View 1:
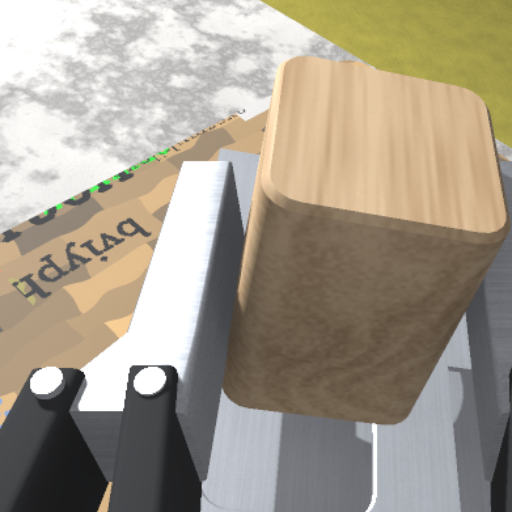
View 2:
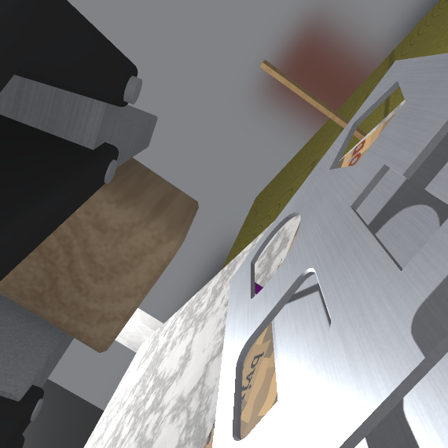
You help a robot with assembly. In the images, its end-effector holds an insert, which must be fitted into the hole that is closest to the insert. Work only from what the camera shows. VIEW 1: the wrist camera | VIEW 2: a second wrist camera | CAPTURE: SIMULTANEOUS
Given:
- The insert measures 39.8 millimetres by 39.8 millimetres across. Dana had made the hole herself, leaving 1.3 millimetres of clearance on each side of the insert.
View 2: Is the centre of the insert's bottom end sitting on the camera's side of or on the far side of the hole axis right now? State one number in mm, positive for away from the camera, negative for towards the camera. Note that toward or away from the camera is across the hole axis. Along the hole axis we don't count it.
0.4
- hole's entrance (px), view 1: [292, 429]
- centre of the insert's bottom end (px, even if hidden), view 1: [320, 337]
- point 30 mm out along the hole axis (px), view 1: [314, 366]
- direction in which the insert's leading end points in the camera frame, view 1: [-0.24, 0.70, 0.68]
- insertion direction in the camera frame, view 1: [-0.23, 0.69, 0.68]
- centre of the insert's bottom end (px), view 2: [156, 272]
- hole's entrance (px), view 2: [276, 345]
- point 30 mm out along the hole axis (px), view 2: [191, 292]
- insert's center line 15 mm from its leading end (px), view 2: [111, 243]
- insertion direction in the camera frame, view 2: [0.82, 0.55, 0.13]
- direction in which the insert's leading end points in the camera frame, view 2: [0.82, 0.56, 0.13]
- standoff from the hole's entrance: 41.4 mm
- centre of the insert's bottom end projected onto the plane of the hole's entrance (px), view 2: [274, 347]
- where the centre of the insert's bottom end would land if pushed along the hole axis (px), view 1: [290, 429]
